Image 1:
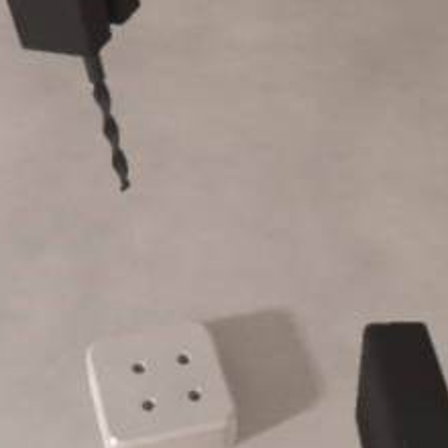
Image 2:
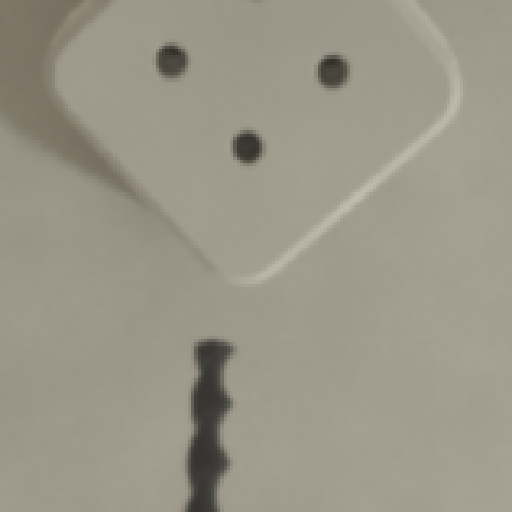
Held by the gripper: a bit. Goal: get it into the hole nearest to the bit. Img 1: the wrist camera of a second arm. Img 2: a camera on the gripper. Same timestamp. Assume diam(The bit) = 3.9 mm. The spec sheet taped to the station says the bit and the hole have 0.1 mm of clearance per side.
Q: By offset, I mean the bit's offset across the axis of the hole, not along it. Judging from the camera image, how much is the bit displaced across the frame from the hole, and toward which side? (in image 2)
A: 2 mm toward the left

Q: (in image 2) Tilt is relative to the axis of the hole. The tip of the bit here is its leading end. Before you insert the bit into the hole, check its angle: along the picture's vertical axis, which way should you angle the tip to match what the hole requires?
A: Down

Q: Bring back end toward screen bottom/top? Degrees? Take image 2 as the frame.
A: Toward screen top, 10°
